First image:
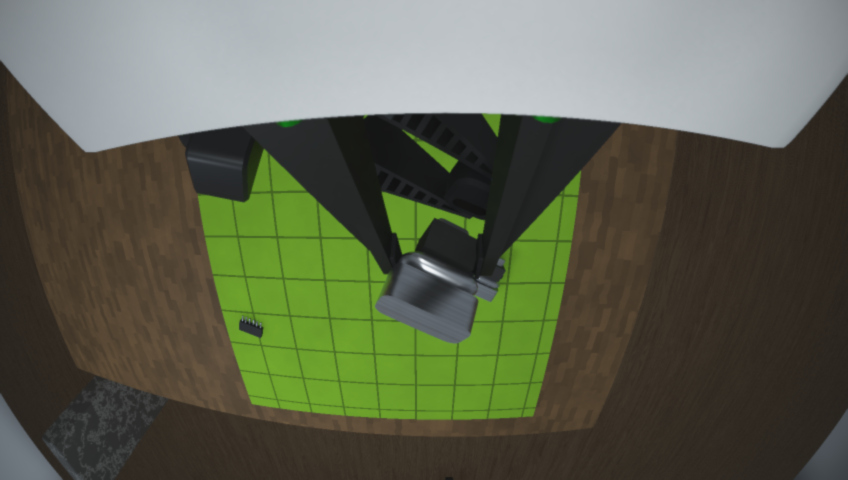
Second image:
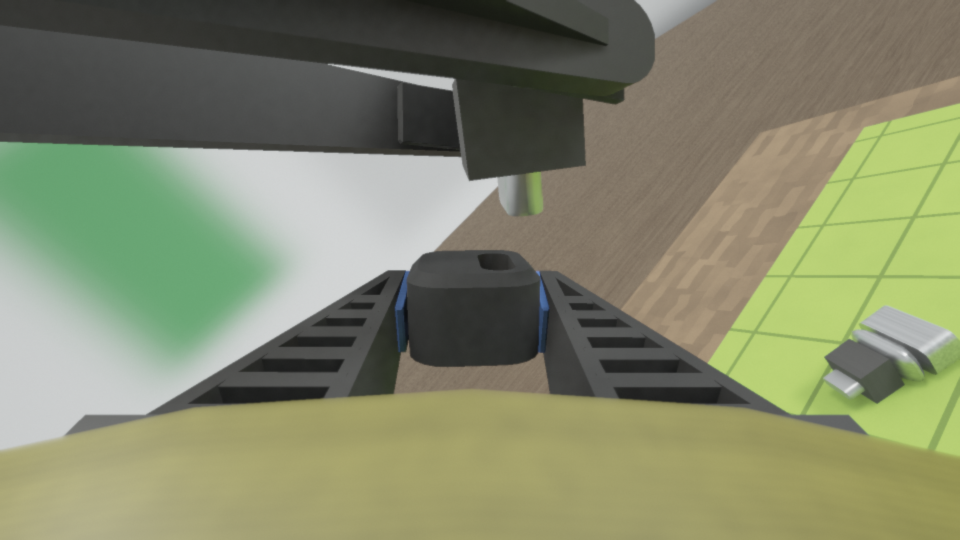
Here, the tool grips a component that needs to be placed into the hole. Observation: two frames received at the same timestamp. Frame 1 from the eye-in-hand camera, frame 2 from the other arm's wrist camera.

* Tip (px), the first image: (452, 227)
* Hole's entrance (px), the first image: (469, 207)
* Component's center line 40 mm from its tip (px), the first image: (426, 307)
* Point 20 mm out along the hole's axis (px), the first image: (462, 246)
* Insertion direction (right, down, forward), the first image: [0.22, -0.85, 0.48]
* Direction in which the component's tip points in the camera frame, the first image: [0.28, -0.75, 0.60]
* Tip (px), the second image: (520, 206)
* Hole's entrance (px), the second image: (495, 261)
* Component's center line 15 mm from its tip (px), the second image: (512, 118)
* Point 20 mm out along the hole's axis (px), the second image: (495, 153)
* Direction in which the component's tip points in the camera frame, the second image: [0.12, 0.94, 0.33]
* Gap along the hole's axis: 10.7 mm
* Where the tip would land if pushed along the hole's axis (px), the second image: (519, 265)
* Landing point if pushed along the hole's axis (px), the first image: (457, 207)
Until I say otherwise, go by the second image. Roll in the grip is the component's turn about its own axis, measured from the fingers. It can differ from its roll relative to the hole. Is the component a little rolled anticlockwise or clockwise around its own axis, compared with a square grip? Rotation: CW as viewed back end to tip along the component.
Clockwise
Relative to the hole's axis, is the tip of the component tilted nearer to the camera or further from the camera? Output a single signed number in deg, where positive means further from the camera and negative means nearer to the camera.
7
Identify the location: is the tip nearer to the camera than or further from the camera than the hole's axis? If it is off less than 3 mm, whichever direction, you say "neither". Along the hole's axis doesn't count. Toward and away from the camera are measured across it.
Nearer
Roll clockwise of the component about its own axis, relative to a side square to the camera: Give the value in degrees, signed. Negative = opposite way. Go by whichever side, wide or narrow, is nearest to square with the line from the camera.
-8
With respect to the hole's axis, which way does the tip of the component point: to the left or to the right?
Right
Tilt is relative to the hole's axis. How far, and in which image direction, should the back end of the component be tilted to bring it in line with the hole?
6° to the right
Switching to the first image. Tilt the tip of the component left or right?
Left
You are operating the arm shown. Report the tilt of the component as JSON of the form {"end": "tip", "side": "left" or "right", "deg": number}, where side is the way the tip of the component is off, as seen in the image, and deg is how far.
{"end": "tip", "side": "right", "deg": 4}
